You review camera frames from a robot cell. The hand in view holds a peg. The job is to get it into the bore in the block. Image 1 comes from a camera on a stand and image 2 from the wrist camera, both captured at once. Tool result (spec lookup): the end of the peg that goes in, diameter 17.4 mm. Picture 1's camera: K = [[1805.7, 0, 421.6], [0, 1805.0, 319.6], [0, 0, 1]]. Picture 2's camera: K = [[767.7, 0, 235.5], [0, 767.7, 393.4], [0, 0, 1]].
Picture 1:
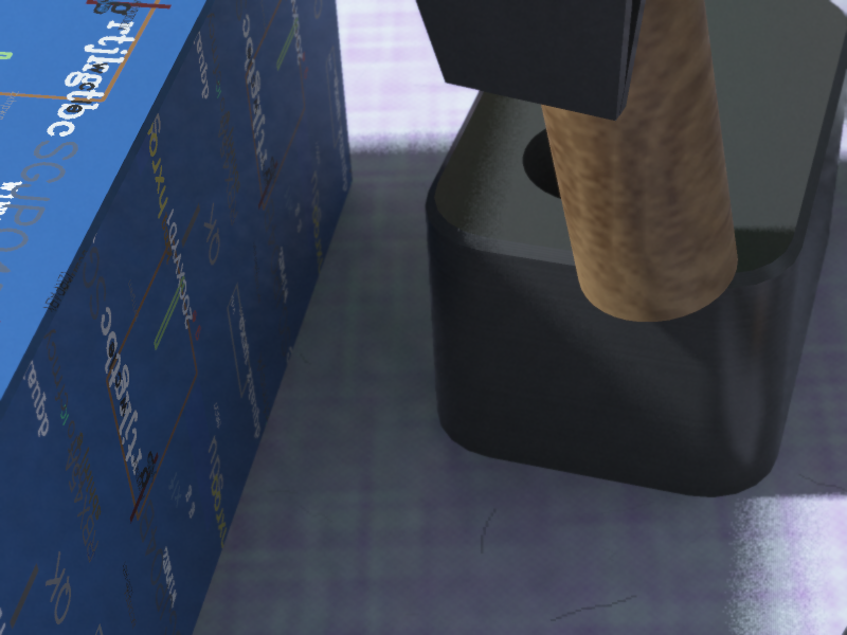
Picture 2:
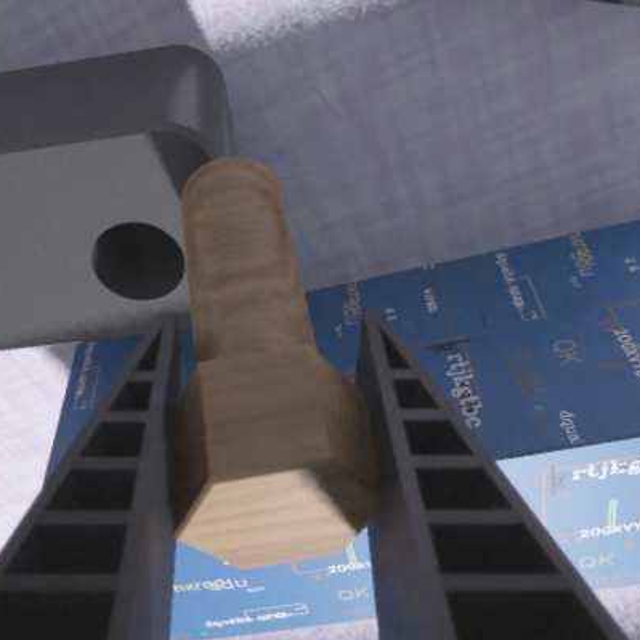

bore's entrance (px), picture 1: (596, 159)
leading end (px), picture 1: (657, 265)
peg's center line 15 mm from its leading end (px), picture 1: (639, 160)
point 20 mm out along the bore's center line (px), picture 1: (599, 14)
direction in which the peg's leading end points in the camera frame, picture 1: [0.21, 0.70, 0.68]
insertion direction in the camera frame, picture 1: [0.05, 0.75, 0.66]
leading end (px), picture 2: (231, 200)
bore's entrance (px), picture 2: (138, 263)
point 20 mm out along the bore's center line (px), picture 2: (125, 331)
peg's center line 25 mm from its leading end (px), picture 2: (247, 303)
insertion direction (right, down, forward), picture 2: [0.01, -0.70, 0.71]
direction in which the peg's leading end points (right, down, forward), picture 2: [-0.10, -0.78, 0.62]
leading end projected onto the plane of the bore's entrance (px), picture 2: (231, 195)
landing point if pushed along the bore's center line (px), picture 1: (656, 276)

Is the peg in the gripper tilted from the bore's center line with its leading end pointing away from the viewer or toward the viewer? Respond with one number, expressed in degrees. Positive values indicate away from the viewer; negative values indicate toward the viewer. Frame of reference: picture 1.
4

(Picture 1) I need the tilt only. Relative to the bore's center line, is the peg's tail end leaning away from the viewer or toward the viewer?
toward

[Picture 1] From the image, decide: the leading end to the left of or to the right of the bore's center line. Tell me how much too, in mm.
7 mm right

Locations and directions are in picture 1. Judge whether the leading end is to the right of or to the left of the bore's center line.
right

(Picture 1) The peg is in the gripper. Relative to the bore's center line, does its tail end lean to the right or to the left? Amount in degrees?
9° left

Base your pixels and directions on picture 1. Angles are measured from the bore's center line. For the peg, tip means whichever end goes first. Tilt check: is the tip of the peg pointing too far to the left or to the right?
right

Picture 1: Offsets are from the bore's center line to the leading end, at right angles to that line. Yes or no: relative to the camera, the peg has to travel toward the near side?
No

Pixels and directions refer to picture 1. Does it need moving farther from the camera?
Yes.
